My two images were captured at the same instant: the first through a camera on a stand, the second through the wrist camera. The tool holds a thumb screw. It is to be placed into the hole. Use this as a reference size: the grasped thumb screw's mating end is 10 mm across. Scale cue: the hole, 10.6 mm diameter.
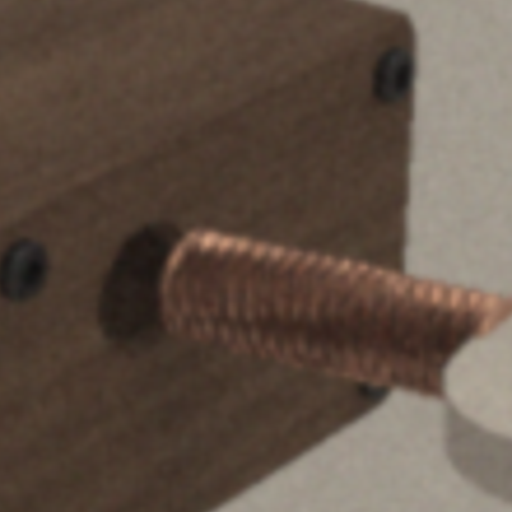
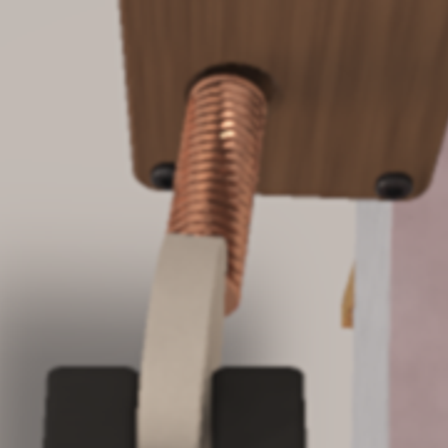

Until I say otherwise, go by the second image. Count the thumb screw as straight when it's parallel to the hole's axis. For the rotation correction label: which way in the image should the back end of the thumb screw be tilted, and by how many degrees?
Right, 4°
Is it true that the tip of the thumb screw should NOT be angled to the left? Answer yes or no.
no
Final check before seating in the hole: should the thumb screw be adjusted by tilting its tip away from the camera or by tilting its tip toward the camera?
It should be adjusted by tilting its tip 6° toward the camera.
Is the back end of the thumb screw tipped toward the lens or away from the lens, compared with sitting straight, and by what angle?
Toward the lens, 6°
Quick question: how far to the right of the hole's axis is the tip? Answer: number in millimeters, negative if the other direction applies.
-1
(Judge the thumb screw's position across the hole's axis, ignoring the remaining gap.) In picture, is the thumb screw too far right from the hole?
No
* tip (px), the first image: (188, 283)
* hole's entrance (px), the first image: (144, 289)
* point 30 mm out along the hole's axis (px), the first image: (424, 395)
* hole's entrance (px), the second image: (233, 96)
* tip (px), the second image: (227, 102)
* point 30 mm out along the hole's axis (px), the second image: (223, 295)
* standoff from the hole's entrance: 3 mm
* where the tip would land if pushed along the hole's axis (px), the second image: (228, 83)
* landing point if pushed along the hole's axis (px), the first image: (161, 273)
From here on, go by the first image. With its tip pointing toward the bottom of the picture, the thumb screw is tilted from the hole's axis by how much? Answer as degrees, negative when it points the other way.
7
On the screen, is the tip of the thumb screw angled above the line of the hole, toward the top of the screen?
No
